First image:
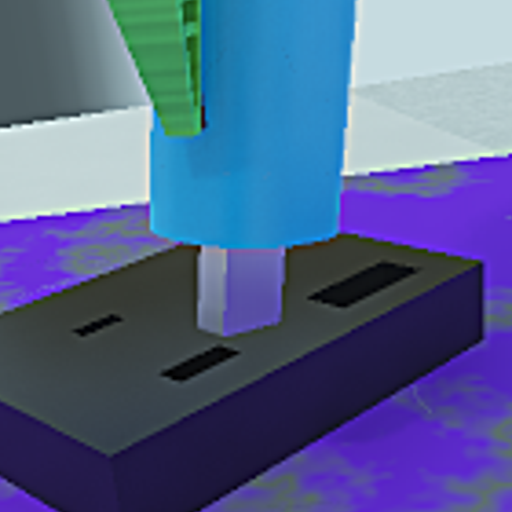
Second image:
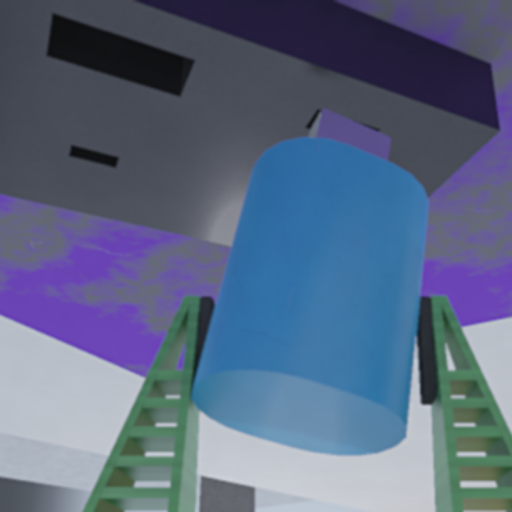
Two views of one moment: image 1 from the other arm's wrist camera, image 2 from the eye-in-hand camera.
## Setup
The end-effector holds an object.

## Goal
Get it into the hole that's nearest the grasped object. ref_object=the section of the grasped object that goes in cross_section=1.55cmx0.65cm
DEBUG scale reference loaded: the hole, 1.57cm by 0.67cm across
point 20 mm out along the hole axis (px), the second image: (344, 204)
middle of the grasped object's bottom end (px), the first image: (239, 325)

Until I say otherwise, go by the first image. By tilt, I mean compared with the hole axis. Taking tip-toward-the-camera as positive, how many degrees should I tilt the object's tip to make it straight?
-6 degrees

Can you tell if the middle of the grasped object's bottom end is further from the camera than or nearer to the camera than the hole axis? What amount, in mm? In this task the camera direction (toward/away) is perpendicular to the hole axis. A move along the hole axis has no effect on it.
nearer, 5.1 mm

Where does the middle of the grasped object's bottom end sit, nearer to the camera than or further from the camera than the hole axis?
nearer
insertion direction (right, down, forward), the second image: [-0.01, -0.93, 0.38]
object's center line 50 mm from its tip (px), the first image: (254, 43)
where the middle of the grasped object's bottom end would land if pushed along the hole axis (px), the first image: (244, 369)
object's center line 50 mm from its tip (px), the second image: (312, 342)
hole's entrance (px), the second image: (342, 128)
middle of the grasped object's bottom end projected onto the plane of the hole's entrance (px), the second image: (349, 98)
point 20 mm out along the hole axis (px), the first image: (187, 266)

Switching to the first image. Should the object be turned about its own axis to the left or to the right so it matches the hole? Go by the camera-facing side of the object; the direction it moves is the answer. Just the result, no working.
left
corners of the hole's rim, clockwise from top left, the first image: (158, 373), (218, 344), (241, 352), (180, 382)

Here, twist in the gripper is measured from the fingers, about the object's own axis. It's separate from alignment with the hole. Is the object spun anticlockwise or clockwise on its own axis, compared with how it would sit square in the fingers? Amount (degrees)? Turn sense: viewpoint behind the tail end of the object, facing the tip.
clockwise, 22°
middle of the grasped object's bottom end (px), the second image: (350, 132)
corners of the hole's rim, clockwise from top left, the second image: (317, 108), (380, 129), (366, 146), (304, 127)

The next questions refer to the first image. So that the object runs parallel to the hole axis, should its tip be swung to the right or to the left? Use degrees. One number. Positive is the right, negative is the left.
9

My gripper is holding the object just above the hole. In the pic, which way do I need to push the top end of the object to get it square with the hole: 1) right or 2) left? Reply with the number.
2
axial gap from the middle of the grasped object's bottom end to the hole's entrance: 9.0 mm
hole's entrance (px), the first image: (200, 363)
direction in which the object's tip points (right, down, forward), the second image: [0.16, -0.87, 0.47]

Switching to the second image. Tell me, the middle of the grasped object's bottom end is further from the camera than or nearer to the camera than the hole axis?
nearer
